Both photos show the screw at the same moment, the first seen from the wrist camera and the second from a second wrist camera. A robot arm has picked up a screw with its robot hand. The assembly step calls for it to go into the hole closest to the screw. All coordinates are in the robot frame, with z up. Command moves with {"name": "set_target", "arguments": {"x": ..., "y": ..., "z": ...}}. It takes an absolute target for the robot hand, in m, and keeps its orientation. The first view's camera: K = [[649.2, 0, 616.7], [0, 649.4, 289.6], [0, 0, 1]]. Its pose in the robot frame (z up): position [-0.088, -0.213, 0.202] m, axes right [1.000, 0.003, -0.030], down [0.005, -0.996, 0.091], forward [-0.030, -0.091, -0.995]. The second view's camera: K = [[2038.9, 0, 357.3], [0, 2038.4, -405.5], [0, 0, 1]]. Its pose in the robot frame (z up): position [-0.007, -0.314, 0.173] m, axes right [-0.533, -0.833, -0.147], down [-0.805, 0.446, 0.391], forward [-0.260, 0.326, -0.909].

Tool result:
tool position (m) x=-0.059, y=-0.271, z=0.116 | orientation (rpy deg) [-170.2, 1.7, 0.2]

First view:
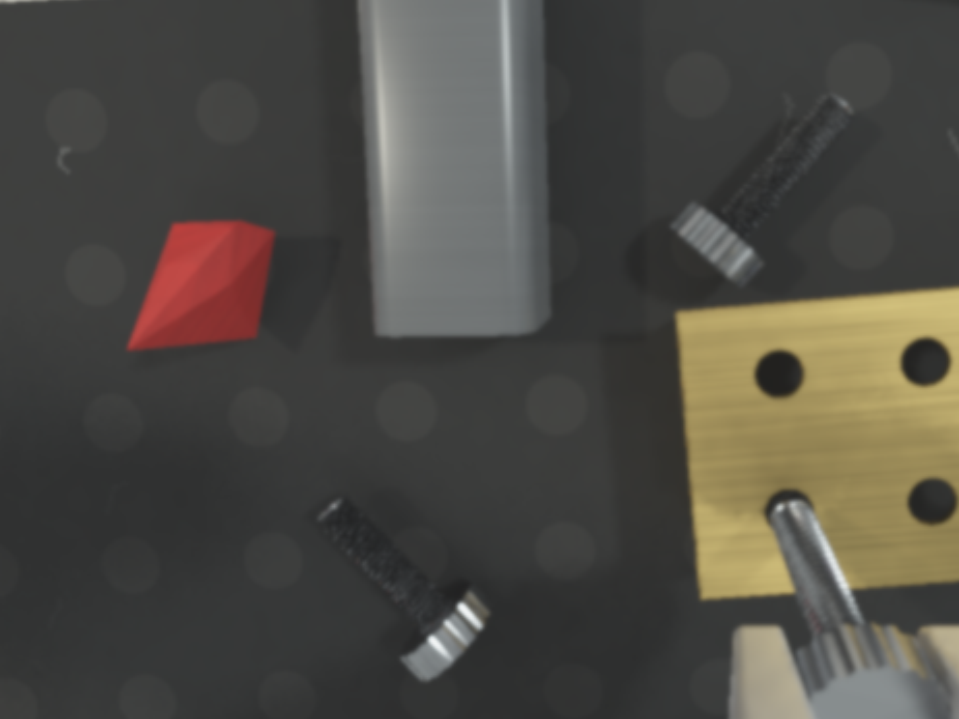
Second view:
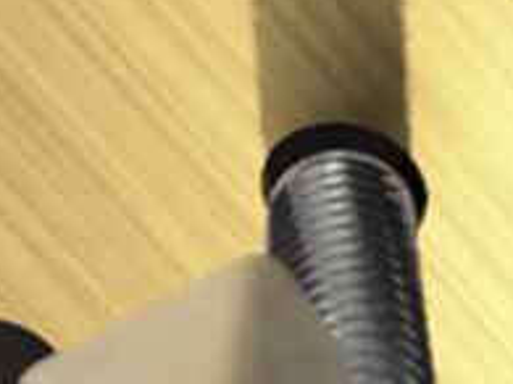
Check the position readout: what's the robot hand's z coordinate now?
0.116 m
